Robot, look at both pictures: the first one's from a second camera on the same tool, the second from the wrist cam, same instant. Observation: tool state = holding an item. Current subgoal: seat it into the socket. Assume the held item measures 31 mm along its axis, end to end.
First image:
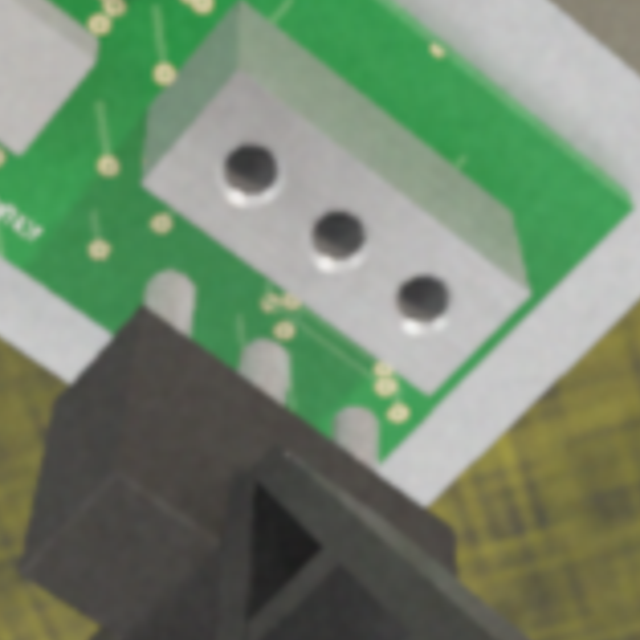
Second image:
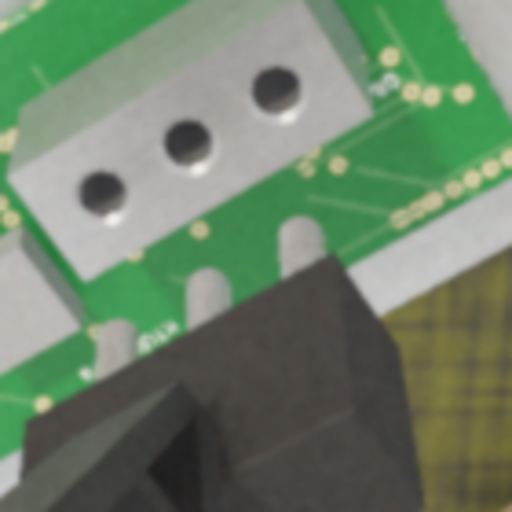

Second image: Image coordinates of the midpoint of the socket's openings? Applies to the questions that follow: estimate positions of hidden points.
(188, 146)
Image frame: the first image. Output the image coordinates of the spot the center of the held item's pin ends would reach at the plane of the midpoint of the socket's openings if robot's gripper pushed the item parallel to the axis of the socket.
(263, 283)
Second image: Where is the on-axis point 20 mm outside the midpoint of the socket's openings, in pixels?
(185, 269)
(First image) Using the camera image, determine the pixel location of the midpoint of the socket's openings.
(338, 239)
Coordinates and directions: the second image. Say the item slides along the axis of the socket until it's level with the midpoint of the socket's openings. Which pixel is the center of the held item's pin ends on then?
(208, 218)
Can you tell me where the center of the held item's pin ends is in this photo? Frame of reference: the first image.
(264, 360)
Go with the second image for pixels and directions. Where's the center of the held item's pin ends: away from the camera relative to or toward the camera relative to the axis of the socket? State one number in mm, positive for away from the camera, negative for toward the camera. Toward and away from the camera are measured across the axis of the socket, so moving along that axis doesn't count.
6.1
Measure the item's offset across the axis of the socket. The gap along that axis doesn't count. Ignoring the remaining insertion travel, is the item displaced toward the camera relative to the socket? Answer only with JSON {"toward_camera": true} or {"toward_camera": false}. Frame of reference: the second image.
{"toward_camera": false}
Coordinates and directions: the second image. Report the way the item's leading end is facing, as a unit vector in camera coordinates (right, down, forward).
[0.00, -0.61, 0.79]
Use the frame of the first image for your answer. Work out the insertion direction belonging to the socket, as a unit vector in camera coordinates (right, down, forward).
[0.01, -0.57, 0.82]
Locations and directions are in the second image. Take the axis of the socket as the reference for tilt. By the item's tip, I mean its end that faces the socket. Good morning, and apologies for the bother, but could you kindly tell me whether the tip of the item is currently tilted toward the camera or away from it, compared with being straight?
Toward
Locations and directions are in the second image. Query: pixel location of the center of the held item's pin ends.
(208, 287)
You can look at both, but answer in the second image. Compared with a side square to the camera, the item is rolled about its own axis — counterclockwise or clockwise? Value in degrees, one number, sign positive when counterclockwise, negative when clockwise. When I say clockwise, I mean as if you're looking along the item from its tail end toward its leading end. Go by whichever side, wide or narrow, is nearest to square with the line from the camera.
31
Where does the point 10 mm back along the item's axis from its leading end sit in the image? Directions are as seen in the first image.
(258, 441)
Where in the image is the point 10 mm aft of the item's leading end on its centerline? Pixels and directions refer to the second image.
(209, 362)
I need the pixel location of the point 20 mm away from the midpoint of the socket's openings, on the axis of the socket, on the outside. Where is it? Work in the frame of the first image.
(349, 380)
